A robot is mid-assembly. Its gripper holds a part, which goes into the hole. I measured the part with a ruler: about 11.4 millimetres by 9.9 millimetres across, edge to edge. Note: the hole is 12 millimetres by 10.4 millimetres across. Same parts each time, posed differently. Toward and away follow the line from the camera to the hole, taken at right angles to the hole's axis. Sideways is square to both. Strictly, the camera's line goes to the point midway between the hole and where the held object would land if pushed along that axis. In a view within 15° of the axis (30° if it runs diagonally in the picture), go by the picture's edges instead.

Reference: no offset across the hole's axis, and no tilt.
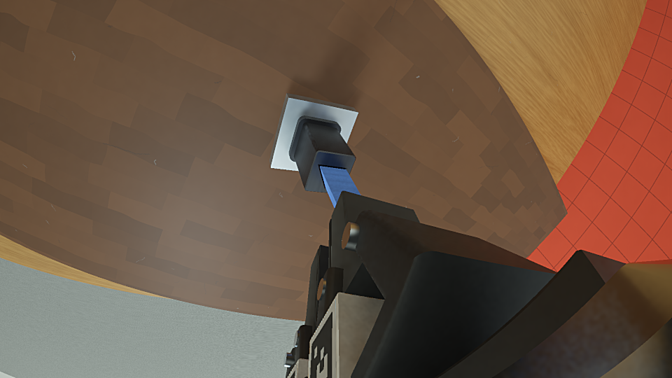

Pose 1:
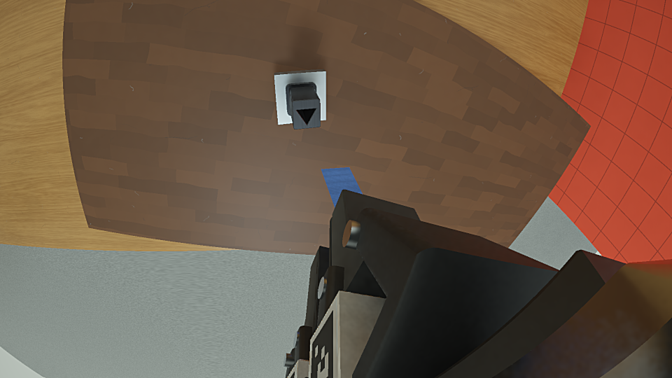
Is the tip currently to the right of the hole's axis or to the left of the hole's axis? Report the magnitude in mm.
right, 2.7 mm

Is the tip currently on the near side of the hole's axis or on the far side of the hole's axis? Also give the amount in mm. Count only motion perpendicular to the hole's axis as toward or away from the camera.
near side, 1.5 mm

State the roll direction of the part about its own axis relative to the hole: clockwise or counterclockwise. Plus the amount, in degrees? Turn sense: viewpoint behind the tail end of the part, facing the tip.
clockwise, 4°
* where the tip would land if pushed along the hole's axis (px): [310, 110]

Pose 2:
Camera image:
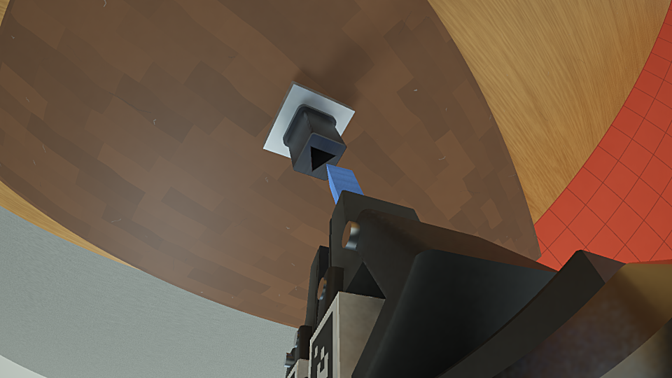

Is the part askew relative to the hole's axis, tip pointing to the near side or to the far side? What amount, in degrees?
near side, 1°

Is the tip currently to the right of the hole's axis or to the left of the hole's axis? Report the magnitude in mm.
right, 3.6 mm

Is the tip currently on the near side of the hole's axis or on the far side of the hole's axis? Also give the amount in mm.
far side, 3.8 mm

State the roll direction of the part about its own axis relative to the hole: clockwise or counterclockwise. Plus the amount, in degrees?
counterclockwise, 6°
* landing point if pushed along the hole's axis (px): [330, 162]
